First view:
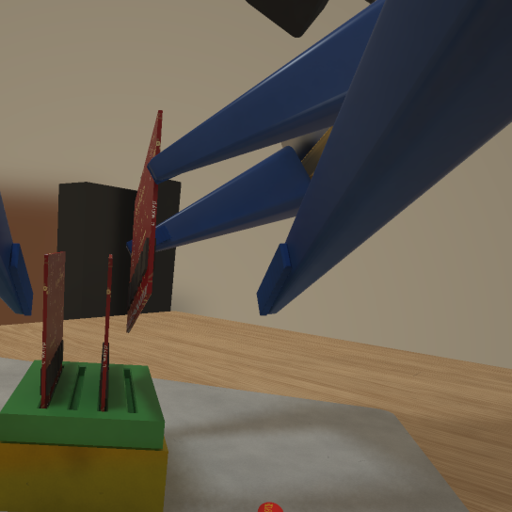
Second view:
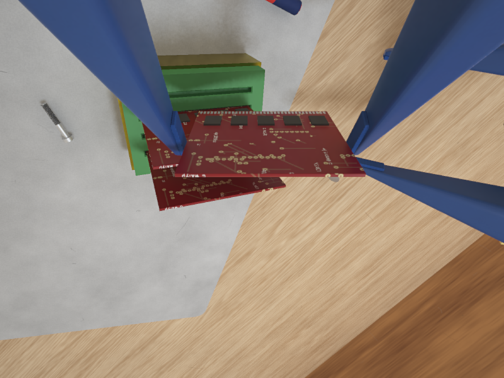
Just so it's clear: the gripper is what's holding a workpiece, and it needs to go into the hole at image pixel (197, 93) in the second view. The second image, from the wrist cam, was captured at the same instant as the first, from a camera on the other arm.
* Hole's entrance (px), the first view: (129, 387)
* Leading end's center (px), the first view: (136, 316)
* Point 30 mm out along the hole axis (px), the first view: (133, 327)
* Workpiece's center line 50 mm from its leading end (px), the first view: (143, 205)
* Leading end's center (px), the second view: (262, 112)
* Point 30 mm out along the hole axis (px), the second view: (209, 110)
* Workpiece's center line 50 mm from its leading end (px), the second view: (267, 152)
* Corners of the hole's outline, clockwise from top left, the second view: (135, 95), (251, 87), (251, 92), (136, 100)
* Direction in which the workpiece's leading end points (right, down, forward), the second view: [0.00, -0.55, 0.84]
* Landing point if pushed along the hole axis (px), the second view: (239, 91)
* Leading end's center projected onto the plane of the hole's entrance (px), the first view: (130, 405)
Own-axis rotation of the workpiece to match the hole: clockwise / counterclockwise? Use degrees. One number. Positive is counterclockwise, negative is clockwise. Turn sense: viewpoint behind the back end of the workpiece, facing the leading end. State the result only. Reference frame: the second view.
-3
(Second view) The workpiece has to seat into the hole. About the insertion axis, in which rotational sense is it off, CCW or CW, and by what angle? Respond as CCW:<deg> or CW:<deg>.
CCW:3
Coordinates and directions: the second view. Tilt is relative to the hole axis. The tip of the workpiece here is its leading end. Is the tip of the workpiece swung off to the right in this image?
Yes.
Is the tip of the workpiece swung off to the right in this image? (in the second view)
Yes.
